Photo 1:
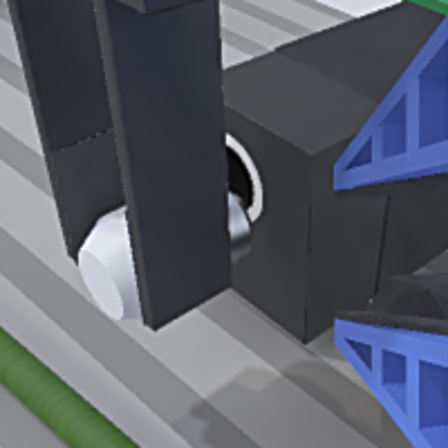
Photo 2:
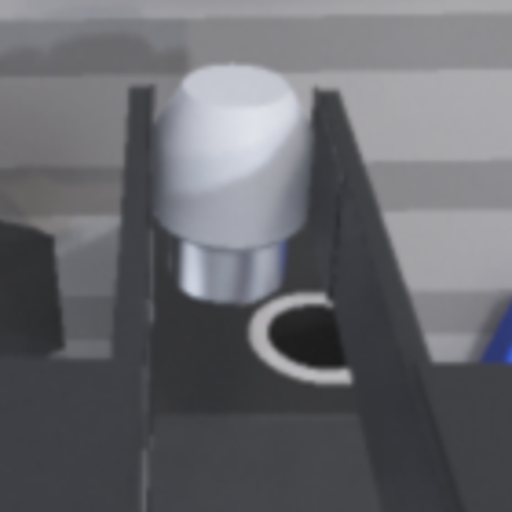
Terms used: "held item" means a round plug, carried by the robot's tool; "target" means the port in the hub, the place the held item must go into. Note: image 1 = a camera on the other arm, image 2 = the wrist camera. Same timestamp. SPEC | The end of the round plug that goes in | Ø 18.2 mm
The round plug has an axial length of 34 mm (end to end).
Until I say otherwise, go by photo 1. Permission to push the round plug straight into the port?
Not yet. Shift the round plug 8.4 mm up in the image and 14.8 mm farther from the camera. Then push it straight in.
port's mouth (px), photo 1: (230, 177)
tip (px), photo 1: (233, 216)
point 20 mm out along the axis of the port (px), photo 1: (163, 209)
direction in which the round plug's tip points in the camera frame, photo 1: [0.70, -0.45, 0.56]
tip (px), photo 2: (226, 282)
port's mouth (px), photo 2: (321, 335)
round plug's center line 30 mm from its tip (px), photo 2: (234, 111)
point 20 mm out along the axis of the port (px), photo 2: (331, 232)
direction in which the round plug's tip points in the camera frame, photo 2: [-0.02, 0.90, 0.44]
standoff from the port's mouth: 12.7 mm
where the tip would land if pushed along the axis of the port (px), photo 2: (222, 348)
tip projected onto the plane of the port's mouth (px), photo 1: (275, 194)
